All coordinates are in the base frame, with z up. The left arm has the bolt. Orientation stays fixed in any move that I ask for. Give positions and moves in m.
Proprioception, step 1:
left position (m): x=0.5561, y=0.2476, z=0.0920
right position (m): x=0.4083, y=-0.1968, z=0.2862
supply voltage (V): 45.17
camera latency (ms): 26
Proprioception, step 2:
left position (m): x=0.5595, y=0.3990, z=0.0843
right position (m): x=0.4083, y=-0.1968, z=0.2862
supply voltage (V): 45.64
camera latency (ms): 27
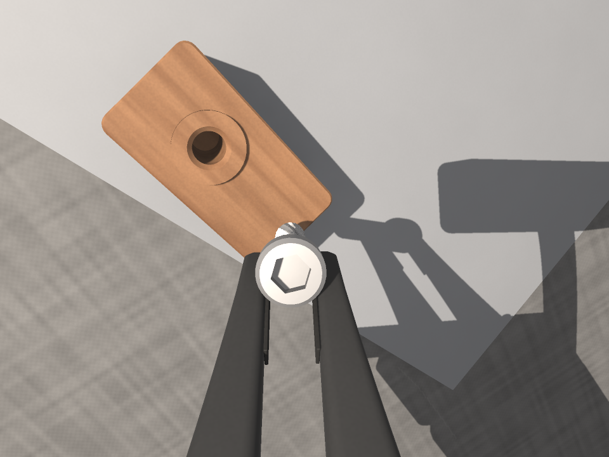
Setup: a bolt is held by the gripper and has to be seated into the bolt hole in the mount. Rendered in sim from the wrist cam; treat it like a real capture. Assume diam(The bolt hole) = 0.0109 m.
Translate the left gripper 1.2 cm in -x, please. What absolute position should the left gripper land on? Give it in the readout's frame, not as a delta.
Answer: x=0.5475, y=0.3990, z=0.0843
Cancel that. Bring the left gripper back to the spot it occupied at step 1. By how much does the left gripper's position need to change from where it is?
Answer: x=-0.0034, y=-0.1514, z=0.0077
